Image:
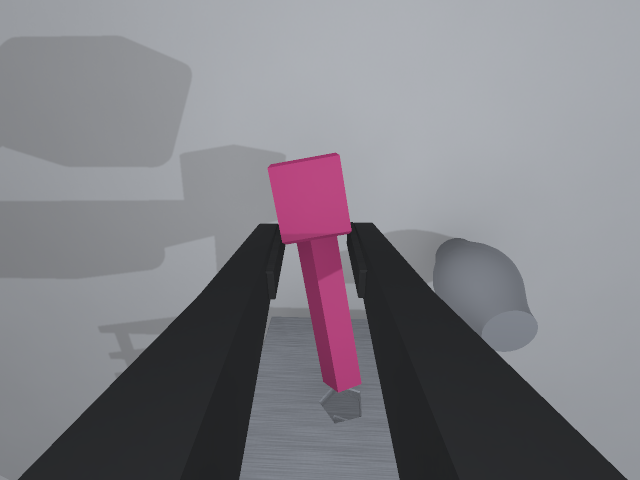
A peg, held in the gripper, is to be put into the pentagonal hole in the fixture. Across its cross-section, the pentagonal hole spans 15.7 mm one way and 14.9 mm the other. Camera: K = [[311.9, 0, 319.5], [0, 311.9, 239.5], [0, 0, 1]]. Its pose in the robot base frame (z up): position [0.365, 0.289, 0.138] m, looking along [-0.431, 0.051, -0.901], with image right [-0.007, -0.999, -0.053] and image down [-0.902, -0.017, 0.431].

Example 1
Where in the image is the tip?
(343, 378)
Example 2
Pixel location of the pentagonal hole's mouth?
(342, 402)
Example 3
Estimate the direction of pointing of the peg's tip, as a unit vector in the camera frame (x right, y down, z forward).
[0.17, 0.97, 0.18]
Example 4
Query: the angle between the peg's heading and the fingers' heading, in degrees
105
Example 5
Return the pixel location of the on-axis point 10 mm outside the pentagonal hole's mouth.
(342, 383)
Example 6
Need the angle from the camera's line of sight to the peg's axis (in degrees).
56
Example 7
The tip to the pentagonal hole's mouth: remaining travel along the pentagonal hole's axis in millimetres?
7 mm
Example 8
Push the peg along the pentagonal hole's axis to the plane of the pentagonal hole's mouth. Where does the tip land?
(343, 390)
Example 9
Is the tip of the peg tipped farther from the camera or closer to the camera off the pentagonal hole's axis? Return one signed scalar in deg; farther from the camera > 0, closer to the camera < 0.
-14
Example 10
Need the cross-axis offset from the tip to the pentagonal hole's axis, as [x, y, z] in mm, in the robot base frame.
[0.0, 0.4, 5.2]
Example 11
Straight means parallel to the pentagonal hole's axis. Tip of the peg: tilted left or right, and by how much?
Right by 11°
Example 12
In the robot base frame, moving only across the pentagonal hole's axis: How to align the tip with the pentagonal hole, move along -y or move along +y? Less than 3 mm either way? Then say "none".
none
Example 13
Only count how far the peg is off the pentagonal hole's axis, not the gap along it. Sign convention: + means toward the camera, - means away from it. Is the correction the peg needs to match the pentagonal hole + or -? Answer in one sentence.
The correction is +.
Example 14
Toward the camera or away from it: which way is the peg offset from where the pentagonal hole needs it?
Away
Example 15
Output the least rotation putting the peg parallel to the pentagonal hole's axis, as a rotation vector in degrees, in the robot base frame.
[0, -15, -10]
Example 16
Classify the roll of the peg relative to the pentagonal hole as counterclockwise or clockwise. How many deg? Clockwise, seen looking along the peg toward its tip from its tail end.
4° counterclockwise
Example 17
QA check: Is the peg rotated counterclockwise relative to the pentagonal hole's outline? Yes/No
Yes
